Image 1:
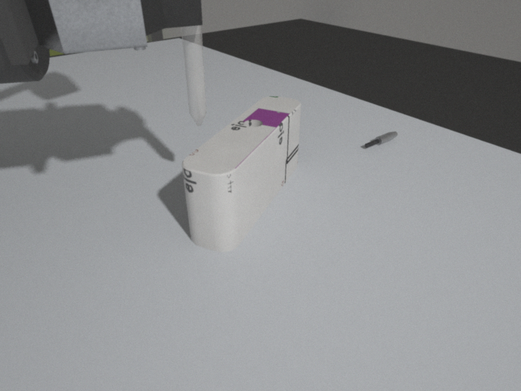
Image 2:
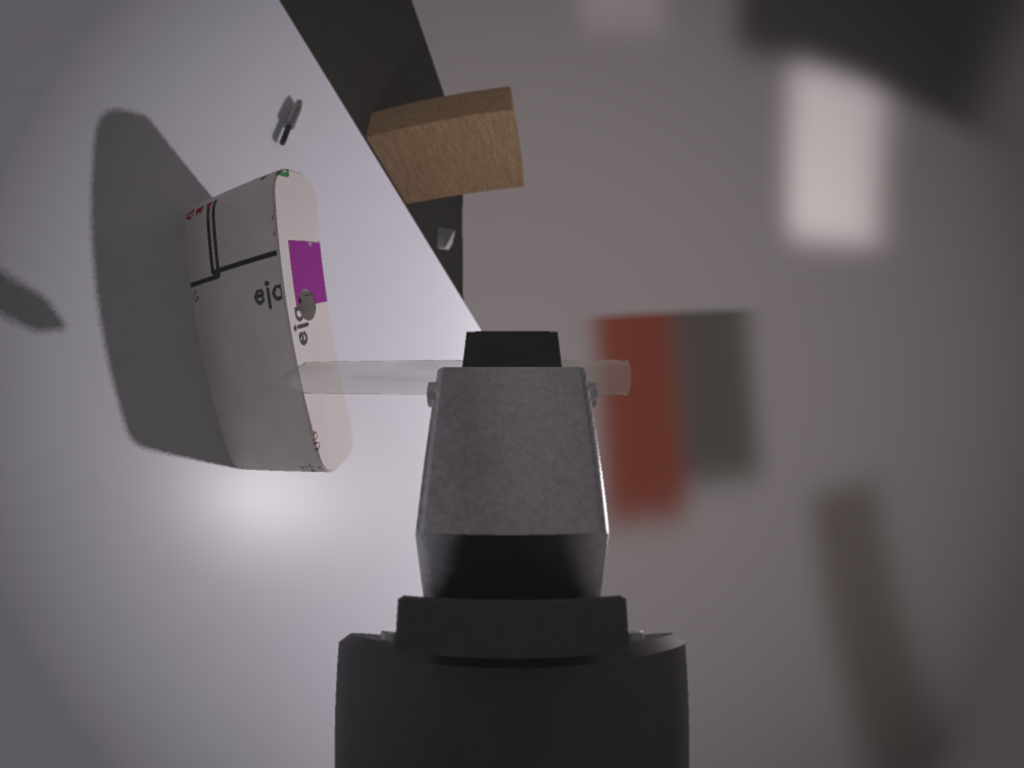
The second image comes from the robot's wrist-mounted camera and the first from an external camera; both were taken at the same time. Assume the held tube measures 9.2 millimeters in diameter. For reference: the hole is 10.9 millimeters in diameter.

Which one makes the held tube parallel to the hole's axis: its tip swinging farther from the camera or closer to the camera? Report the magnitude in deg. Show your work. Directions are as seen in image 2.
If it were straight, the held tube would be seen about 52° from end-on
It's seen about 58° from end-on
Its rear end leans 58 - 52 = 6° farther from the camera, so its tip points closer to the camera
Final answer: 6° farther

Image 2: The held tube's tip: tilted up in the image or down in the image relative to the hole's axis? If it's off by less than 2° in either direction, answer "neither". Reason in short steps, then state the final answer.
Tip at [284, 378]
50 mm back along its center line: [448, 377]
If it were straight, that would be at [443, 362]
The difference has a component of 17.4 px down in the image
At about 3.85 px/mm, that's 17.4 / 3.85 = 4.5 mm
Its rear end leans asin(4.5 / 50) = 5° that way, so its tip points up in the image
Final answer: up

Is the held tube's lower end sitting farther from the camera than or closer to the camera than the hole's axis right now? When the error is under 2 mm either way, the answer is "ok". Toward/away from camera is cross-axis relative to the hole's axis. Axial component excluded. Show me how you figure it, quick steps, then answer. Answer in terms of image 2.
Image 2: tip at [284, 378], hole at [307, 305]
Image 1: tip at [199, 125], hole at [253, 123]
Let g be the gap along the axis, d the offset away from image 2's camera, and s the offset downward in image 2
s ≈ 21.6 mm
In image 2 it looks -10.9 mm out along the axis: 0.83 g + 0.55 d - 0.05 s = -10.9
In image 1 it looks -29.4 mm across the axis (right is positive): 0.86 d - 0.51 s = -29.4
Solving: g = 2.3 mm, d = -21.4 mm
Final answer: closer

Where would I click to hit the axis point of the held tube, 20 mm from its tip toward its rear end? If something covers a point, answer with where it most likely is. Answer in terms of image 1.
[196, 90]

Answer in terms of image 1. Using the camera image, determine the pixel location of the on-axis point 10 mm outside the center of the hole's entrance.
[253, 106]

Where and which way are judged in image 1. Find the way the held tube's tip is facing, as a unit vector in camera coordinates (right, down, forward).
[-0.04, 0.76, 0.65]

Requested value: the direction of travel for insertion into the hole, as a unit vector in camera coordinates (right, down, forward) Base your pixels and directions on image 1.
[0.00, 0.83, 0.56]

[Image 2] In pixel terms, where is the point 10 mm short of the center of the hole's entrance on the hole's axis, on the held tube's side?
[331, 300]

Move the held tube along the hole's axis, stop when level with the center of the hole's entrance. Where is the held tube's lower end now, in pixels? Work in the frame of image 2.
[278, 378]

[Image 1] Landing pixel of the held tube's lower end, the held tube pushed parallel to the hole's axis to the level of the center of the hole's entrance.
[199, 129]

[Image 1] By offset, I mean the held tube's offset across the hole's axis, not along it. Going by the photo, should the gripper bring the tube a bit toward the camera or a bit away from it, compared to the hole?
A bit away from the camera, 5.6 mm.

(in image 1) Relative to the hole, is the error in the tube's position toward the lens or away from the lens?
Toward the lens
